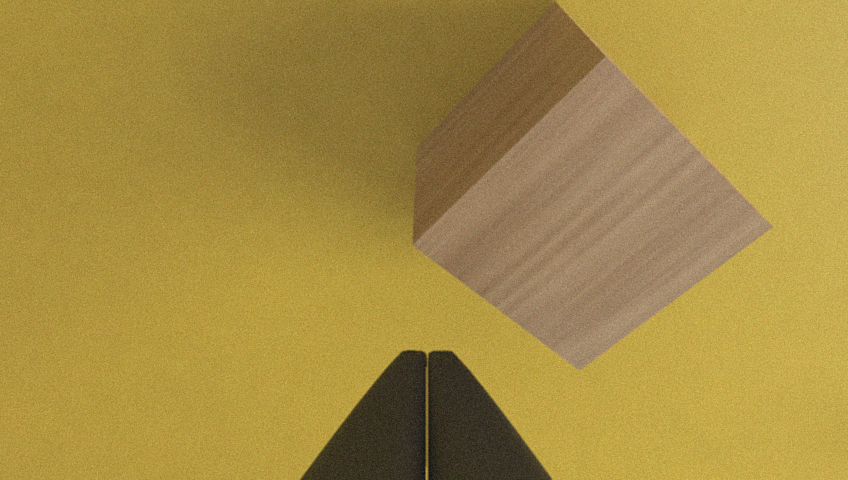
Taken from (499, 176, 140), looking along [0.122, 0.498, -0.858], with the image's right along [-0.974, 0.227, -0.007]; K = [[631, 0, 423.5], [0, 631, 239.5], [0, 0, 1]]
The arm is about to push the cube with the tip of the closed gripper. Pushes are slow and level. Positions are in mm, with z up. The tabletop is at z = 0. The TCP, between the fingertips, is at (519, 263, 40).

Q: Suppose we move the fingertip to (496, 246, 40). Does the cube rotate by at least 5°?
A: No

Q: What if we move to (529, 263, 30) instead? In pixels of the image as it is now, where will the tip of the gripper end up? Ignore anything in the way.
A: (383, 338)

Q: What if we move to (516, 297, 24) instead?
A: (469, 413)
